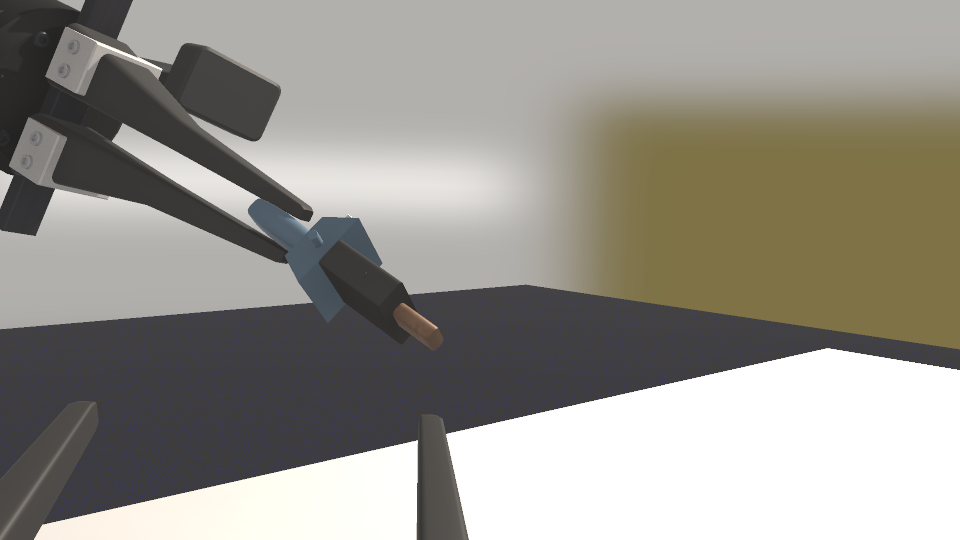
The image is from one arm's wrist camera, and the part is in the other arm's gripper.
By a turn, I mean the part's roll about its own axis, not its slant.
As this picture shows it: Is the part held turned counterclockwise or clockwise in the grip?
clockwise
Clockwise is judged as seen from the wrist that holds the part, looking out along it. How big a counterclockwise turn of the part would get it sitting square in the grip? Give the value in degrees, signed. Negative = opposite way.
-27
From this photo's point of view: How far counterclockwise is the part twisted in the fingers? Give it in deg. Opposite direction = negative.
-27
